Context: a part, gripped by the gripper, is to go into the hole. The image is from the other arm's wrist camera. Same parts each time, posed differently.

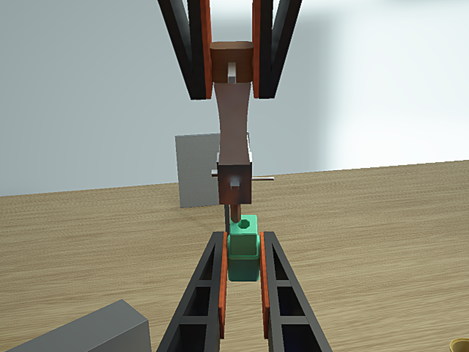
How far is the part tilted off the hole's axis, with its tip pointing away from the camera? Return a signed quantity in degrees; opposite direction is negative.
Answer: 0
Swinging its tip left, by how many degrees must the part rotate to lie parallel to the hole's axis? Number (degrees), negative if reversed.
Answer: 0
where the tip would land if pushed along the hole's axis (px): [235, 222]
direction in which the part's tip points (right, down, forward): [0.01, 0.78, 0.63]
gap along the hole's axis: 0.6 mm

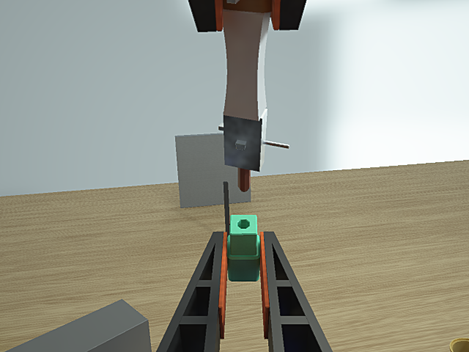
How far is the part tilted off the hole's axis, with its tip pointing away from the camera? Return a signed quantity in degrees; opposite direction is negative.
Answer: 1
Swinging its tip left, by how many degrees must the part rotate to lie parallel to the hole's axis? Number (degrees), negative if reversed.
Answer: -1
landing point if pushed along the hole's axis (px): [244, 230]
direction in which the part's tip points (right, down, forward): [0.00, 0.77, 0.64]
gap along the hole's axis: 21.3 mm

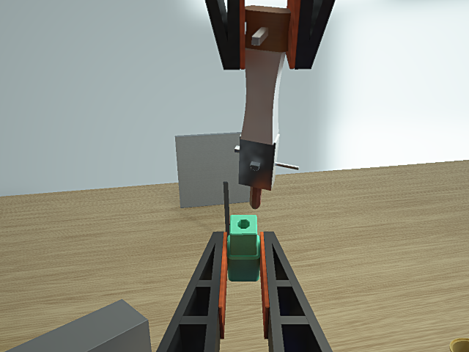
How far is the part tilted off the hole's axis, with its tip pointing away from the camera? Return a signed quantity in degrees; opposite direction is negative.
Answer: -2
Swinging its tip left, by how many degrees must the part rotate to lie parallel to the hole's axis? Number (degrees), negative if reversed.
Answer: -2
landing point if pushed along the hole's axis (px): [254, 224]
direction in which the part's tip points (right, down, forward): [-0.02, 0.79, 0.61]
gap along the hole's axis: 9.7 mm

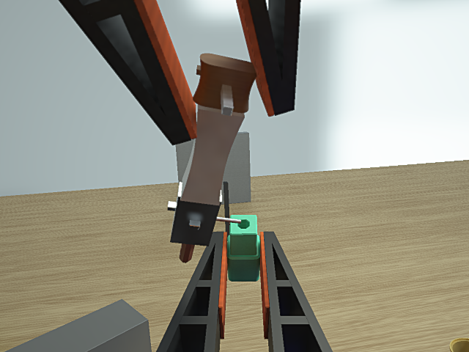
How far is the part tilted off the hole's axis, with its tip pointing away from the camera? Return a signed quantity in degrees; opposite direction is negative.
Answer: 2
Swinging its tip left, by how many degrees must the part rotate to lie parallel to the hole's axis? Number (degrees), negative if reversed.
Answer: -14
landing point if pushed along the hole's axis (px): [186, 273]
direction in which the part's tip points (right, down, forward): [-0.23, 0.75, 0.62]
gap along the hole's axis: 7.5 mm

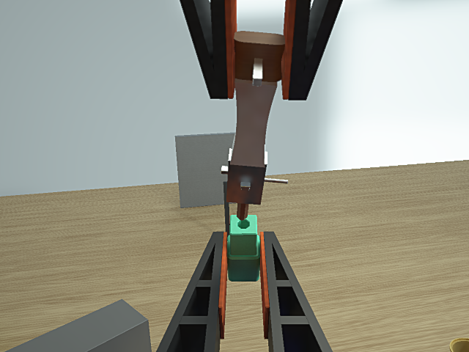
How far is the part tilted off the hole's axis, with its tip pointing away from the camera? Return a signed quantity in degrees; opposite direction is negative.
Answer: 7
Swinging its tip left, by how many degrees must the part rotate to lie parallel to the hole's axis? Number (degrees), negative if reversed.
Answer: -4
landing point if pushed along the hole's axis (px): [241, 230]
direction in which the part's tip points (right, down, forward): [-0.06, 0.70, 0.71]
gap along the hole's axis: 7.2 mm

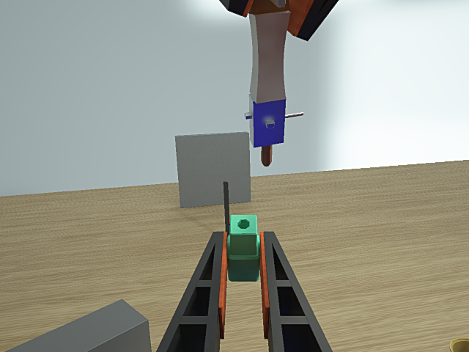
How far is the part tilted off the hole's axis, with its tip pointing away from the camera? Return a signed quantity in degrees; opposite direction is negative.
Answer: 2
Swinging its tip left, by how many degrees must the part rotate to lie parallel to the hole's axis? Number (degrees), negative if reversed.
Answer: 2
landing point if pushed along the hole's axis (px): [265, 193]
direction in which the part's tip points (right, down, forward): [0.04, 0.75, 0.66]
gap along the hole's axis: 15.6 mm
